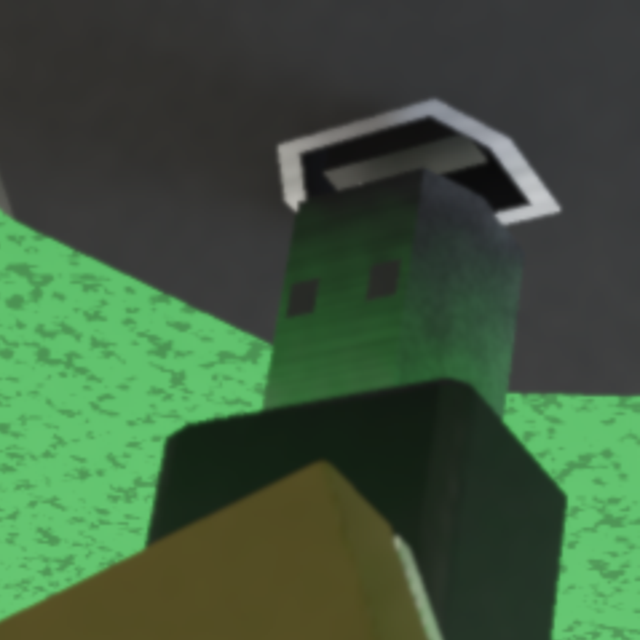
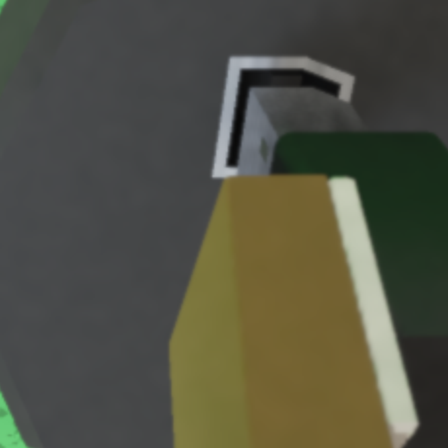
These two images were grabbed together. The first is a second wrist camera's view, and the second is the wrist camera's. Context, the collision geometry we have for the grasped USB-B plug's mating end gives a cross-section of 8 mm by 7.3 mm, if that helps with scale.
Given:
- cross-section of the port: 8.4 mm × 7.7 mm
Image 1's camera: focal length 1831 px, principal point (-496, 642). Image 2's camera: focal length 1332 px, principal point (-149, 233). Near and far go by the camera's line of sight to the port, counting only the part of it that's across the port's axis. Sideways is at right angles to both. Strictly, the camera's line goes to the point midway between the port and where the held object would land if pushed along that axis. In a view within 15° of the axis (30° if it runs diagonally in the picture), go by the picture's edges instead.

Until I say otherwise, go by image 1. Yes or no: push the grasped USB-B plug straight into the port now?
Yes. It's lined up and straight, so guide it straight in.
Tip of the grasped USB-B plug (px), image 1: (397, 225)
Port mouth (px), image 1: (401, 181)
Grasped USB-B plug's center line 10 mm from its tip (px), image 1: (368, 417)
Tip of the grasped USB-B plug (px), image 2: (291, 135)
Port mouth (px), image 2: (283, 118)
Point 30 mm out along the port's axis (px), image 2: (418, 355)
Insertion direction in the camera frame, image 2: [0.02, -0.52, 0.86]
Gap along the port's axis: 2 mm
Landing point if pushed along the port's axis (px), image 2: (283, 120)
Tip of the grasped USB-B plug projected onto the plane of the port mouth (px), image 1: (404, 180)
